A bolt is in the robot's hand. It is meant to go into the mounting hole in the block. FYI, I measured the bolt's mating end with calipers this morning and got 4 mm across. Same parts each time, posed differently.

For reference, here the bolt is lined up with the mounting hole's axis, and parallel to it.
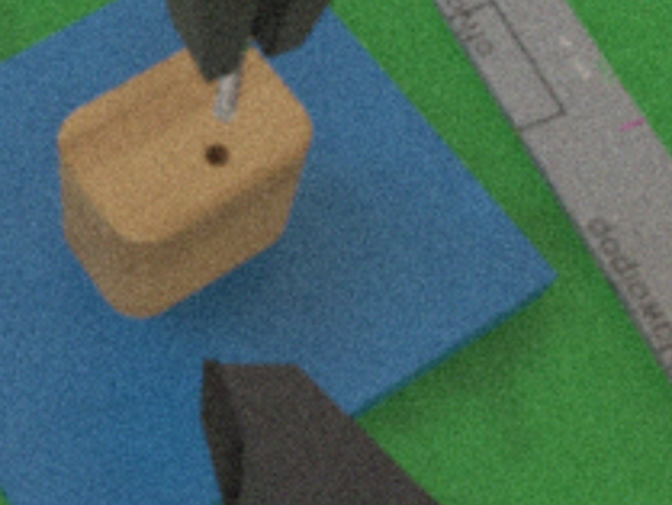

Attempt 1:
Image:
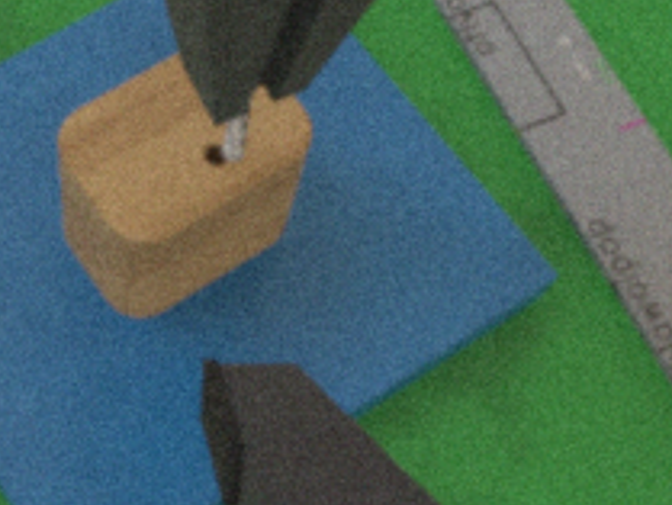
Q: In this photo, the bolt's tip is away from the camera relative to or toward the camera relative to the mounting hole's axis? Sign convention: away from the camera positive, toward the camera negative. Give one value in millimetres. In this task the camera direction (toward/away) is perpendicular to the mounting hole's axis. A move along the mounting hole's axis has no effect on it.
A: 0
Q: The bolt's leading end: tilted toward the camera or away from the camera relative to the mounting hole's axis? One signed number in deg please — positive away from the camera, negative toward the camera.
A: -3
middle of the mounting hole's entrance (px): [217, 153]
